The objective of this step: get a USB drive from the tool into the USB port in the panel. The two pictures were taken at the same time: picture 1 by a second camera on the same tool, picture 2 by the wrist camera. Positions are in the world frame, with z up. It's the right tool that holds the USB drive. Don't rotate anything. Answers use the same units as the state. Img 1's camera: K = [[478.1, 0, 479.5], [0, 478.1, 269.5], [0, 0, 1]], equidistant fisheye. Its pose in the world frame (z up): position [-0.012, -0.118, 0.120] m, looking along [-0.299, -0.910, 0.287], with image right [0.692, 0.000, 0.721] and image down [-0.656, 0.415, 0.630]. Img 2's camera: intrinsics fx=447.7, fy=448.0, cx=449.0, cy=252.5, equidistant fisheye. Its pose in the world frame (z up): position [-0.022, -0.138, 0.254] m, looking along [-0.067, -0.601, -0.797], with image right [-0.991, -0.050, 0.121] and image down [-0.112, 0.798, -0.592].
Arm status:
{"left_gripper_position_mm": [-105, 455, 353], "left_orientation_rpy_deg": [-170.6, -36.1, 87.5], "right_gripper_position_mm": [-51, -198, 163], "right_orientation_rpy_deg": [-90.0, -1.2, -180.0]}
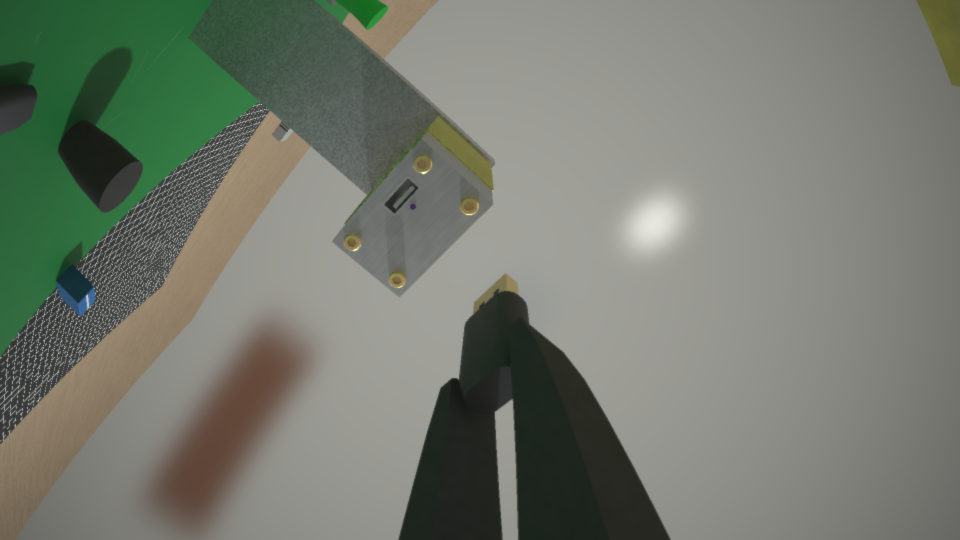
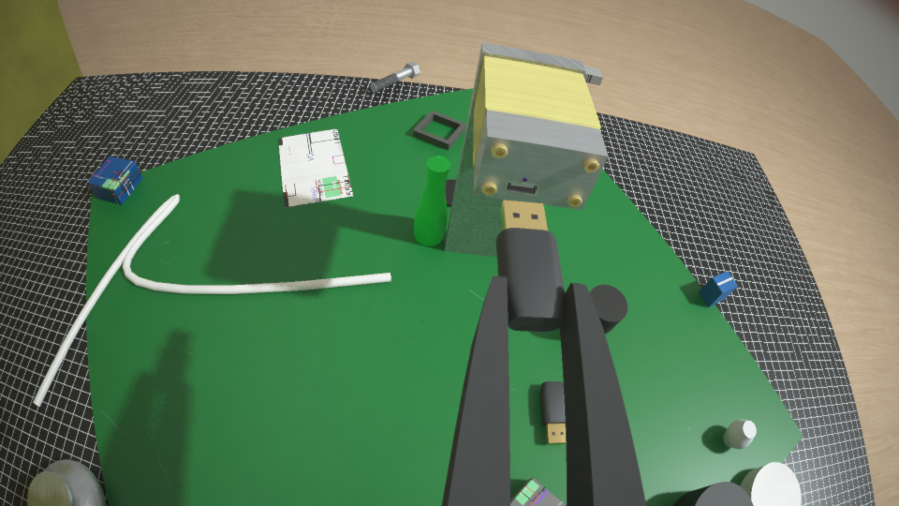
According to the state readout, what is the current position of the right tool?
[-51, -198, 163]
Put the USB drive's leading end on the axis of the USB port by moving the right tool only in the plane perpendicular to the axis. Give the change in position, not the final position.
[-10, 0, -31]
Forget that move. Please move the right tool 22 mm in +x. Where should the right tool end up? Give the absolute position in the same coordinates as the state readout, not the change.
[-29, -198, 163]
